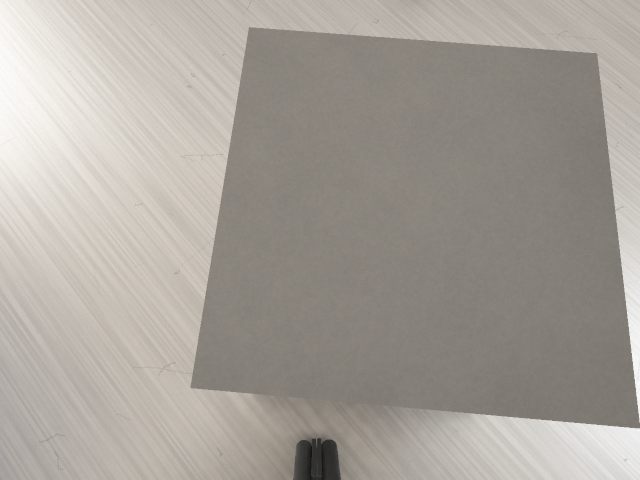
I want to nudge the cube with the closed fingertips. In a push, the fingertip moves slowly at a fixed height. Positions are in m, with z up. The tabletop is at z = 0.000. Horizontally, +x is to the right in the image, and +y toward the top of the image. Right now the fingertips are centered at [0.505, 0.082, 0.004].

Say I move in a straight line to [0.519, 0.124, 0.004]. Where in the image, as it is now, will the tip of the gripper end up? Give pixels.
[369, 297]

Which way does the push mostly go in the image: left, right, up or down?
up

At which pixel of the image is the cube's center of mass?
[389, 254]

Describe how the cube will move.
It slides along with almost no turn.
